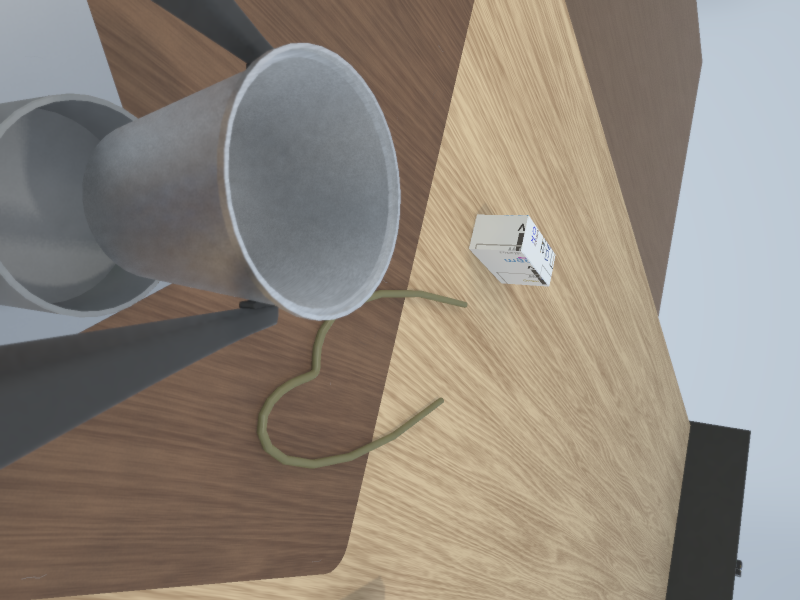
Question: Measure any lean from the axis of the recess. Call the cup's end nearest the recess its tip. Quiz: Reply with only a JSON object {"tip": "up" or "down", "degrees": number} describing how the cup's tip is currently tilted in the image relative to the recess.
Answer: {"tip": "down", "degrees": 3}
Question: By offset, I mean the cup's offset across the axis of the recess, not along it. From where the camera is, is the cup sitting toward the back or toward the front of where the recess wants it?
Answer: back
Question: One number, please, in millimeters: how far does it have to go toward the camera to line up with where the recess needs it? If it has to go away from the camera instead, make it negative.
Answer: +10.6 mm
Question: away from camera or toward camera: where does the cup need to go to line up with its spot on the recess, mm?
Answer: toward camera, 10.6 mm
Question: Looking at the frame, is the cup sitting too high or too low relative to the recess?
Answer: Too high
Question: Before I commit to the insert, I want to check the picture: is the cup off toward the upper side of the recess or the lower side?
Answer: It's off toward the upper side in the picture.
